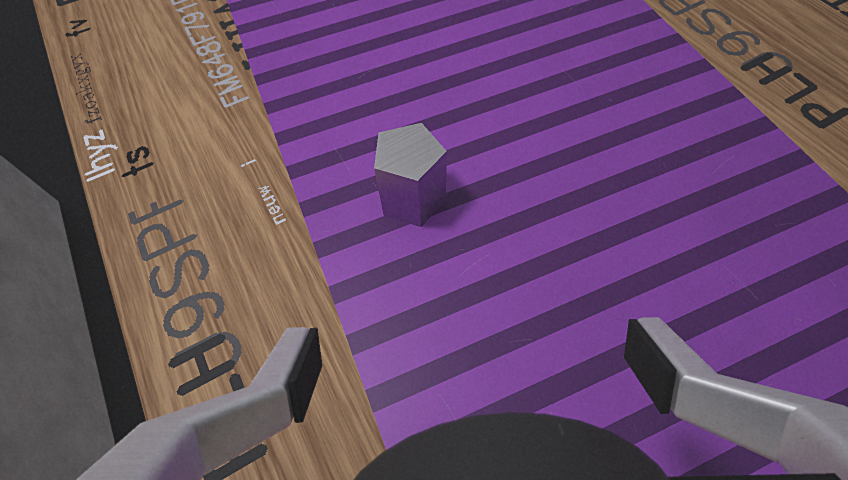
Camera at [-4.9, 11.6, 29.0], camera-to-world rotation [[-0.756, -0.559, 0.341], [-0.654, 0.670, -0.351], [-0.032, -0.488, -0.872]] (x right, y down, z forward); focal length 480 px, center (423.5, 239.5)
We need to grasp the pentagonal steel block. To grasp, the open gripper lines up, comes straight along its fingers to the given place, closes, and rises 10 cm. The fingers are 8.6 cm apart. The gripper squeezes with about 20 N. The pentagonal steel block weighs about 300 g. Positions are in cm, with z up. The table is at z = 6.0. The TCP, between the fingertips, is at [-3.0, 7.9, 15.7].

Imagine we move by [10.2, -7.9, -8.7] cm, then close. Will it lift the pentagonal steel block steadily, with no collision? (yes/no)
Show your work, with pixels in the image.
Open fingertips: [332, 175] and [482, 170]
Their height above the table: 0.9 cm
Way in: clear.
The fingers overlap it by 4.5 cm from their tips.
Width at the pads: 3.5 cm
Once gripped, the pads press on it head-on.
Weight: about 300 g
Center of mass: [410, 176]
The pads can hold that.
Answer: yes
